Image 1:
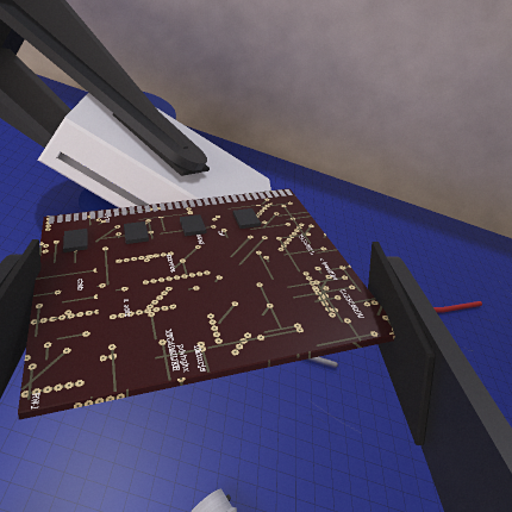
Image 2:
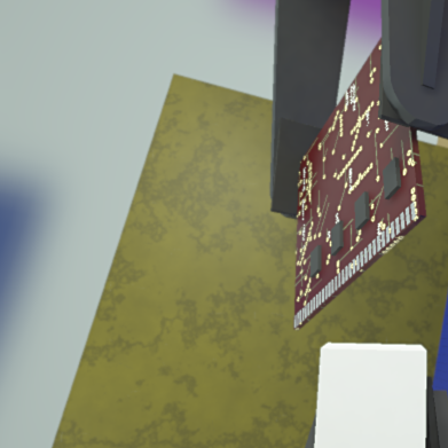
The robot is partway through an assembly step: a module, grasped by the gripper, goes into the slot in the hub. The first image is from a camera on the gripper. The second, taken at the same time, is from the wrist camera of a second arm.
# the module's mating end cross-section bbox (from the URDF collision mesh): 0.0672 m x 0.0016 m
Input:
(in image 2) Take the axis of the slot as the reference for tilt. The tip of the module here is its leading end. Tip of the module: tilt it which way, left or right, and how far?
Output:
5° to the left
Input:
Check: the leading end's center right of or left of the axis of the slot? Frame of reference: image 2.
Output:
Left
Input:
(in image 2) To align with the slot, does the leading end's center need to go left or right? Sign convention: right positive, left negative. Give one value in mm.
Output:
+14
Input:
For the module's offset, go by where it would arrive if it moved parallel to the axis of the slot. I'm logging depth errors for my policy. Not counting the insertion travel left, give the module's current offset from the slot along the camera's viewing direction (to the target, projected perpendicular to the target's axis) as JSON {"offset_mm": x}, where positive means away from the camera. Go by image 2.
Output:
{"offset_mm": 1}
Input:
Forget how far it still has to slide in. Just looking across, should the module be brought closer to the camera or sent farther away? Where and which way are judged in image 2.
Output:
closer
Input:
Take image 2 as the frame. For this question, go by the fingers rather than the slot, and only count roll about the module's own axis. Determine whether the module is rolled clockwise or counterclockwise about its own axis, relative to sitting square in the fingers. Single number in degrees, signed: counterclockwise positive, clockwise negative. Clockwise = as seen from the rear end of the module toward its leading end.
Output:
0
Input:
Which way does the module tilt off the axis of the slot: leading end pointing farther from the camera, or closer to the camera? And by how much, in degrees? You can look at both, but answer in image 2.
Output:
14° closer
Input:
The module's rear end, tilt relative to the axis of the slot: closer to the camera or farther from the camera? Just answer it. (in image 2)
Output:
Farther
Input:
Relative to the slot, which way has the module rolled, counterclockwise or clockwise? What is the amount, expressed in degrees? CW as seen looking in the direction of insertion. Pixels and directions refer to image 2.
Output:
33° counterclockwise
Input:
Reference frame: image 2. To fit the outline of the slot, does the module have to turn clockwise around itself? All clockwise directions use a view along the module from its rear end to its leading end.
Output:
Yes
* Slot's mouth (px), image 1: (155, 213)
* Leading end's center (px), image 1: (174, 203)
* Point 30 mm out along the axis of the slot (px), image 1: (139, 271)
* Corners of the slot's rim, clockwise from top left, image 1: (62, 153), (247, 263), (242, 269), (58, 159)
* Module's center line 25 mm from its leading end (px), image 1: (191, 257)
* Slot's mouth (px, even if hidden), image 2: (402, 355)
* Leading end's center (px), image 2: (346, 285)
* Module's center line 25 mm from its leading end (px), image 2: (344, 197)
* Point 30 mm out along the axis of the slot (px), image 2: (405, 228)
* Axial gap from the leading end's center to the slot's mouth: 16 mm
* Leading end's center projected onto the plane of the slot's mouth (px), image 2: (343, 354)
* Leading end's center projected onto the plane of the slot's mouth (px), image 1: (179, 179)
